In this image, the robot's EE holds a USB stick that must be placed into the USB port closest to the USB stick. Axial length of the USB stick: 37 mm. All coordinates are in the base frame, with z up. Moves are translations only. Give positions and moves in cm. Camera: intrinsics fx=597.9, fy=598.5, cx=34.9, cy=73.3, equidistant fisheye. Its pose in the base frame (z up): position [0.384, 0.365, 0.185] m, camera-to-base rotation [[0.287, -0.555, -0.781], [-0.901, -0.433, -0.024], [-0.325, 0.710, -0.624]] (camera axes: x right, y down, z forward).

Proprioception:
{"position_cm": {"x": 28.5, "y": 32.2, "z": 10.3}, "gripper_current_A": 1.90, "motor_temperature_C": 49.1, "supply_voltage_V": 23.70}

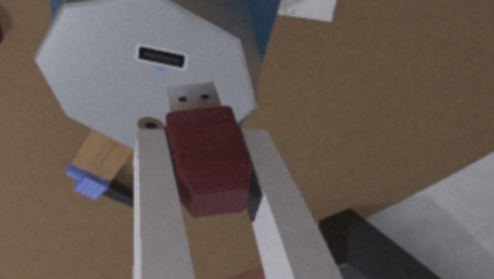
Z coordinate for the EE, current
10.3
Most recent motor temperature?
49.1 C
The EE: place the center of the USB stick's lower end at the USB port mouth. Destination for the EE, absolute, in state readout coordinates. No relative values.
{"x": 27.7, "y": 32.9, "z": 8.9}
